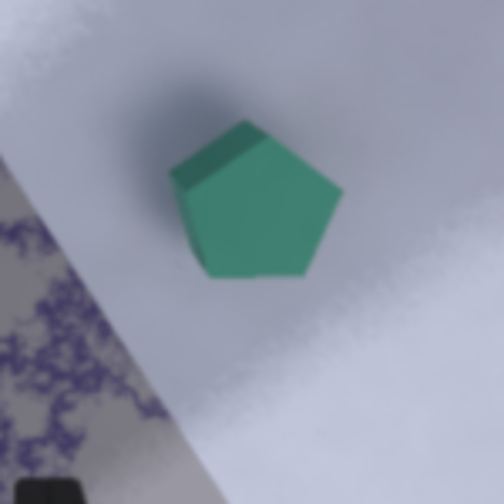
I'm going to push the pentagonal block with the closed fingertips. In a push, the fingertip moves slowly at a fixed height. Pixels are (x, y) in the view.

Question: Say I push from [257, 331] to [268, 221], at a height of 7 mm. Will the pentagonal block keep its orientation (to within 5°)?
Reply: No
